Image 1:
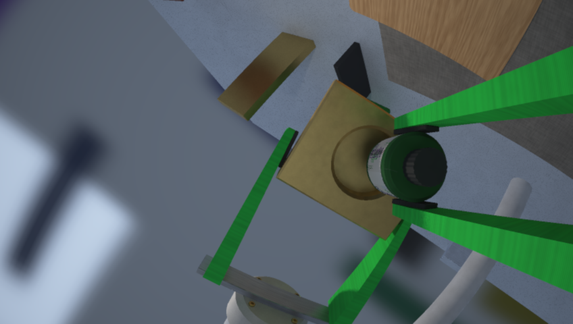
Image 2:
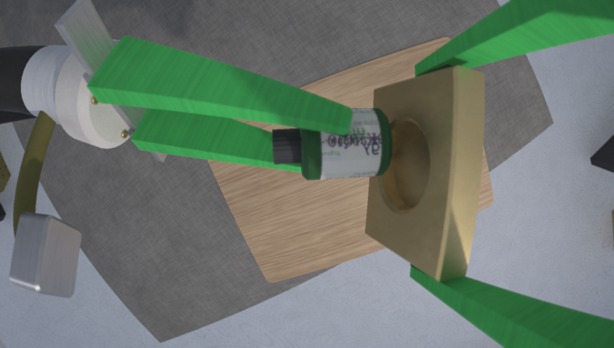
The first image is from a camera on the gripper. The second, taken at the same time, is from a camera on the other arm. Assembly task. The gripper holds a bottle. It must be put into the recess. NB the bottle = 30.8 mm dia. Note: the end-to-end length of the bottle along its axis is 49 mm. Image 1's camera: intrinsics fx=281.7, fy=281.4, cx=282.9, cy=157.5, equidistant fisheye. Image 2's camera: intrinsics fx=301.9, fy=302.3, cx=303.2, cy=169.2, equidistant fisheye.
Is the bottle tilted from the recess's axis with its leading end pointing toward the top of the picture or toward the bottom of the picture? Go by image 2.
Up

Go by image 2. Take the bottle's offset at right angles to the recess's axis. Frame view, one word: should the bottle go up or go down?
down

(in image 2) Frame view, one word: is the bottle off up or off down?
up

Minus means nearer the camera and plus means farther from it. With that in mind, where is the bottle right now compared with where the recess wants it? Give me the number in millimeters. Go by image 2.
+5.9 mm

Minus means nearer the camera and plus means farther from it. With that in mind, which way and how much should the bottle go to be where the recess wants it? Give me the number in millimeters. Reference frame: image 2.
-5.9 mm

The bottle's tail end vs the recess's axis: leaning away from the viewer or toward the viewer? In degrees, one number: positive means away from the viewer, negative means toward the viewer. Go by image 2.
12

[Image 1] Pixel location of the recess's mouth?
(369, 163)

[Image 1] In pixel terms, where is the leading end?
(392, 166)

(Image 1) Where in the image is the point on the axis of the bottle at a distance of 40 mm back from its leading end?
(421, 167)

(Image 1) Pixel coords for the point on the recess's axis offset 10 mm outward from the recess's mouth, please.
(373, 168)

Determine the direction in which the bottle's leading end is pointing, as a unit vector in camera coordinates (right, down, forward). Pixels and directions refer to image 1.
[0.06, 0.02, 1.00]

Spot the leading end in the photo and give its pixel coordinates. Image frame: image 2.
(382, 141)

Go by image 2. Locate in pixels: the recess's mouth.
(399, 165)

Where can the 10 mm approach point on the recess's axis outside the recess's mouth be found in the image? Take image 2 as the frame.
(380, 164)

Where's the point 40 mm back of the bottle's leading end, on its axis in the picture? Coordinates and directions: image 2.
(294, 145)

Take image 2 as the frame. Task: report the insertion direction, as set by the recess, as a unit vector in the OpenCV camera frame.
[0.97, 0.02, 0.26]

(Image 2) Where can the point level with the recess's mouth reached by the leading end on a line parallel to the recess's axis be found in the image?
(394, 142)

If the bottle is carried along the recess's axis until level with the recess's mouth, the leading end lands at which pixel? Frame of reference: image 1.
(388, 164)
